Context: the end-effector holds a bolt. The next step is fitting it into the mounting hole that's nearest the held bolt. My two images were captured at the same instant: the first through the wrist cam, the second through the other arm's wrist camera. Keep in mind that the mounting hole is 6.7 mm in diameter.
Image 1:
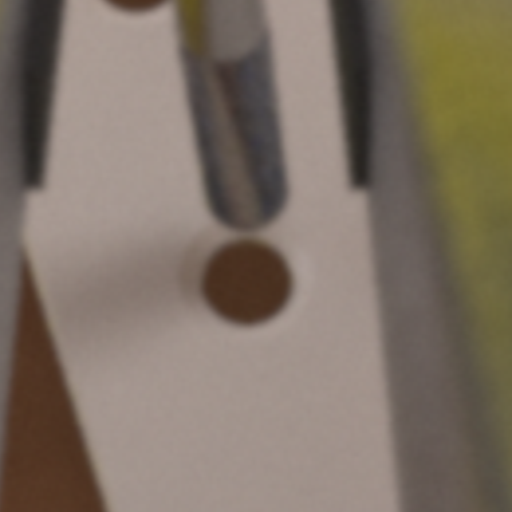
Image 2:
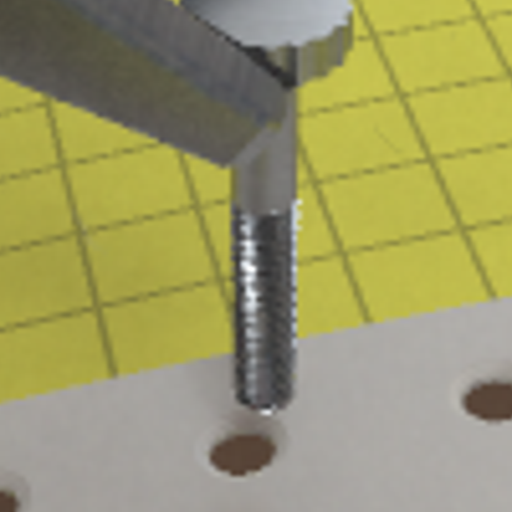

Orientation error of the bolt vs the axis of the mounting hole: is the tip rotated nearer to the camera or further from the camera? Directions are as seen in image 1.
Nearer
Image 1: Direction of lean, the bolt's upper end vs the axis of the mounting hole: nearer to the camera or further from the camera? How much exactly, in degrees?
5 degrees further
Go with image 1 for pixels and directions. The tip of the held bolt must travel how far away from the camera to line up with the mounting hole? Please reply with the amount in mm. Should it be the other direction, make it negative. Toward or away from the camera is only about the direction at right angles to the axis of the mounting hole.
-3.0
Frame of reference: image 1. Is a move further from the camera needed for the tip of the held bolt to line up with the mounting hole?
No
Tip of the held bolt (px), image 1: (247, 196)
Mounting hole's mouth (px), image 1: (246, 276)
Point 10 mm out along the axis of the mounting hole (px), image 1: (243, 221)
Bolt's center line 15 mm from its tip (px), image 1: (230, 85)
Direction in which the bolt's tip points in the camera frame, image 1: [0.08, 0.61, 0.79]
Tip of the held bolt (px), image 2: (264, 393)
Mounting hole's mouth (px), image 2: (240, 444)
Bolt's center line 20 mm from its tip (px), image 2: (264, 224)
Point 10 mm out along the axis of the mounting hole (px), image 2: (229, 369)
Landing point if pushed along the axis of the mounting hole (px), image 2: (271, 446)
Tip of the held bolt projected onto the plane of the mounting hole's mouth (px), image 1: (249, 235)
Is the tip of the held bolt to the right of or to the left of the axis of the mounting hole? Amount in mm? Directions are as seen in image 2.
2.9 mm right
